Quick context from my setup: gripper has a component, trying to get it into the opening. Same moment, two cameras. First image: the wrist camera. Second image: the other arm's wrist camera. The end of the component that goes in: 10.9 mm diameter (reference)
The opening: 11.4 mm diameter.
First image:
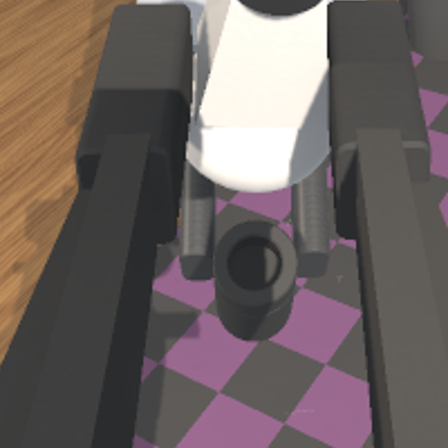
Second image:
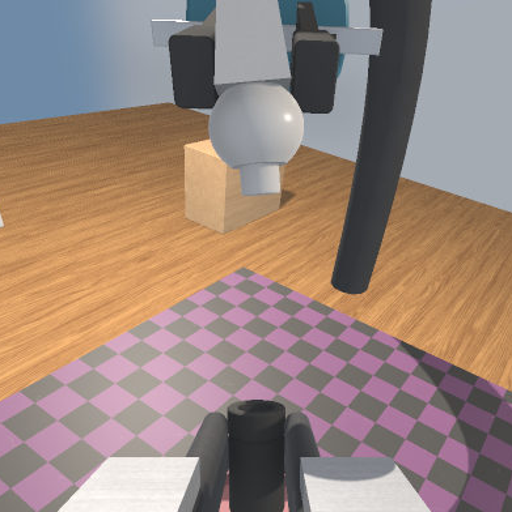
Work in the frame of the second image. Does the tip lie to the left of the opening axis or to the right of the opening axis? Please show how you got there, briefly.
Tip at (261, 194), opening at (256, 406)
Gap along the axis ≈ 61.8 mm
Pushed straight in, it lands at (261, 405)
Its miss has a component of 5.4 px to the right
Scale that way ≈ 3.19 px/mm
Offset = 5.4 / 3.19 = 1.7 mm
Answer: Right
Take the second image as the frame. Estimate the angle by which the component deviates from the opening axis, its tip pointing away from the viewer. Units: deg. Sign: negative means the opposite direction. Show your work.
Tip at (261, 194)
30 mm back along its center line: (251, 65)
If it were straight, that would be at (260, 71)
The difference has a component of 8.7 px toward the viewer
At about 1.93 px/mm, that's 8.7 / 1.93 = 4.5 mm
Its back end leans asin(4.5 / 30) = 9° that way, so its tip points away from the viewer
Answer: 9
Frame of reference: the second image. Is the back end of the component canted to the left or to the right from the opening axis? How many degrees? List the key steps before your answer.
Tip at (261, 194)
30 mm back along its center line: (251, 65)
If it were straight, that would be at (260, 71)
The difference has a component of 9.1 px to the left
At about 3.86 px/mm, that's 9.1 / 3.86 = 2.4 mm
Its back end leans asin(2.4 / 30) = 5° that way, so its tip points to the right
Answer: 5° left
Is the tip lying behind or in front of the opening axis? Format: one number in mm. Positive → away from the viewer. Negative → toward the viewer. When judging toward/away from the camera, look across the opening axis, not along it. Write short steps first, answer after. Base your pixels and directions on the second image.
The second image: tip at (261, 194), opening at (256, 406)
The first image: tip at (248, 161), opening at (255, 262)
Let g be the gap along the axis, d the offset away from the second image's camera, and s the offset to the right in the second image
s ≈ 1.7 mm
In the second image it looks 59.8 mm out along the axis: 0.96 g + 0.27 d = 59.8
In the first image it looks 15.5 mm out along the axis: 0.27 g - 0.96 d - 0.06 s = 15.5
Solving: g = 62.0 mm, d = 1.2 mm
Answer: 1.2
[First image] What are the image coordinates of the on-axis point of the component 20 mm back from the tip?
(258, 93)
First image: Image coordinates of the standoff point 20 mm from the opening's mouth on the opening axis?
(256, 233)
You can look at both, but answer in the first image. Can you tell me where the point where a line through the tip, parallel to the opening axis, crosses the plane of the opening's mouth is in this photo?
(247, 267)
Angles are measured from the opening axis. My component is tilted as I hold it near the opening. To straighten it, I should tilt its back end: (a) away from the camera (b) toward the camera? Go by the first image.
b
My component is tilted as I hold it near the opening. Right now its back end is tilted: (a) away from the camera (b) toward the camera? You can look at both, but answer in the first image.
a
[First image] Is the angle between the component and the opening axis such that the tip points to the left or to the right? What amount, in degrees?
4° left
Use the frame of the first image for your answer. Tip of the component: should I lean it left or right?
Right.
